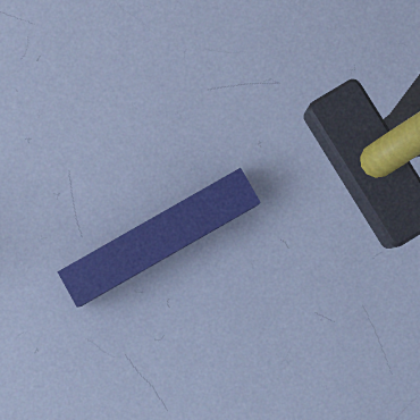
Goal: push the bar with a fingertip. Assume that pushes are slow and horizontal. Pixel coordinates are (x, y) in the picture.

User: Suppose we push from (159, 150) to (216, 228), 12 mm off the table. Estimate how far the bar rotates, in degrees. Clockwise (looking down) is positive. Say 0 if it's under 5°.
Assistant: 30
